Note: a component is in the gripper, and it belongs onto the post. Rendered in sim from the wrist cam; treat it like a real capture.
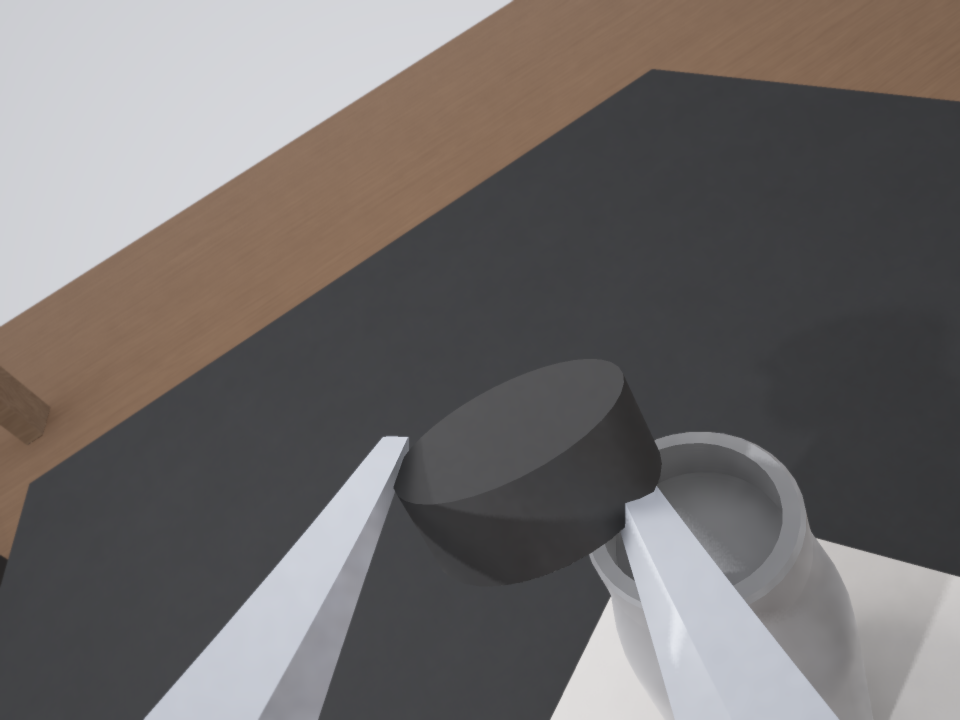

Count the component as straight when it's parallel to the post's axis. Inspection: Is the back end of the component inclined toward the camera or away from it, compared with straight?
The back end is inclined 21° away from the camera.
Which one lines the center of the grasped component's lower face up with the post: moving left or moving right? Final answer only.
Right
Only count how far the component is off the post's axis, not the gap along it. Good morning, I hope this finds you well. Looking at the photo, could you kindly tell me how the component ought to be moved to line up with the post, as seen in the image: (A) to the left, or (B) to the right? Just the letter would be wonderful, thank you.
B
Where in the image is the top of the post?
(686, 512)
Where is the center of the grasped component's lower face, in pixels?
(544, 498)
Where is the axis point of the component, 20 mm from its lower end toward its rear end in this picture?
(505, 425)
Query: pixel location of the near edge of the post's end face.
(741, 600)
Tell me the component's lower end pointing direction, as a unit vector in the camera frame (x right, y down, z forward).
[0.45, 0.86, 0.24]
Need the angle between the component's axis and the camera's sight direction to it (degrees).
62°
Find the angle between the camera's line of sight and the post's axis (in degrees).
35°
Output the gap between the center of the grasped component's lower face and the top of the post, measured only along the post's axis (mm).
20 mm
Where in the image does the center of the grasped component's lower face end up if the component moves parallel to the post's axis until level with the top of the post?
(574, 546)
